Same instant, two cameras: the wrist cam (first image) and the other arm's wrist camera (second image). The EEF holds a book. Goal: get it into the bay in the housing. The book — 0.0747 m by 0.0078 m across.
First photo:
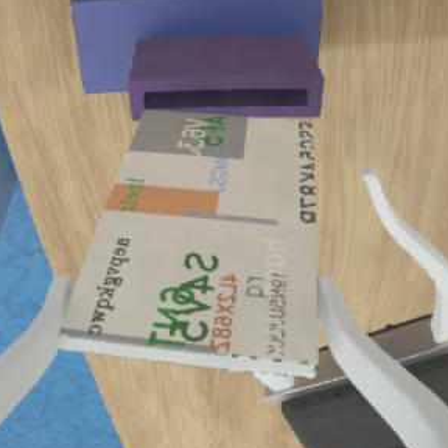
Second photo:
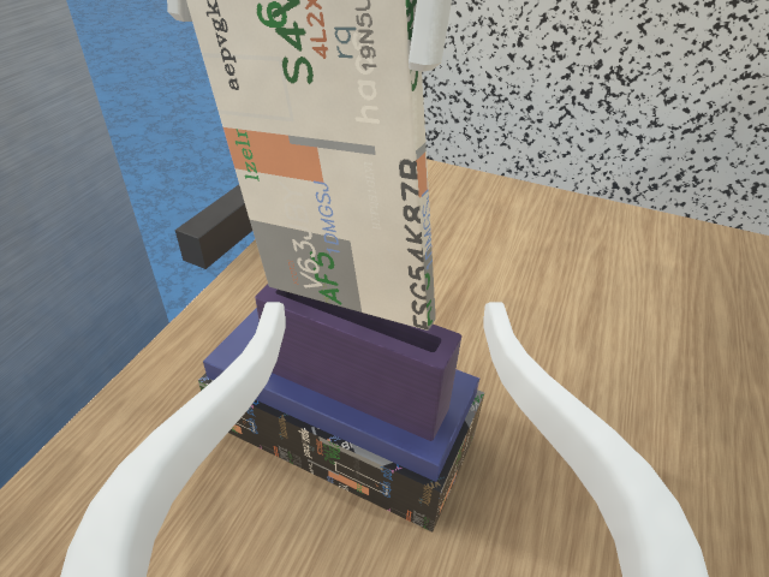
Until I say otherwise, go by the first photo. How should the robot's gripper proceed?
Tilt the book's tail end 8 deg to the right, pivoting on its tip. Move the book 1.1 mm to the right and 5.7 mm toward the viewer. Then slide it straight in.
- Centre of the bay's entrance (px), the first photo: (226, 98)
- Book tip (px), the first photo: (227, 122)
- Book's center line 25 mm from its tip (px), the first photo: (221, 154)
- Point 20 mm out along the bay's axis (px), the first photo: (229, 120)
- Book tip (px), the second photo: (347, 301)
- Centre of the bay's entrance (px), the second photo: (355, 315)
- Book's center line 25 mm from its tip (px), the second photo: (337, 249)
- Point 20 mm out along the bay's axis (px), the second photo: (355, 278)
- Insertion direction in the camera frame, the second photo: [-0.03, 0.75, 0.66]
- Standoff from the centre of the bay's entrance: 12.1 mm
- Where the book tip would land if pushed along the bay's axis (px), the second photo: (347, 323)
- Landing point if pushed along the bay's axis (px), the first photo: (225, 109)
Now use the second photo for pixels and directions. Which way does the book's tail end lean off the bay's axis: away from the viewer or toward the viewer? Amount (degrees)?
4 deg away
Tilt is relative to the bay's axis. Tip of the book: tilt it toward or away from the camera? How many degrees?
Away, 4°
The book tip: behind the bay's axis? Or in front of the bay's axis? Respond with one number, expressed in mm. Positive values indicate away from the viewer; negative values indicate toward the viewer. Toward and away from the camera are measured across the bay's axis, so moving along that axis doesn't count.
-4.7
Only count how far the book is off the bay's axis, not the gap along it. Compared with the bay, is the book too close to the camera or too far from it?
Too close
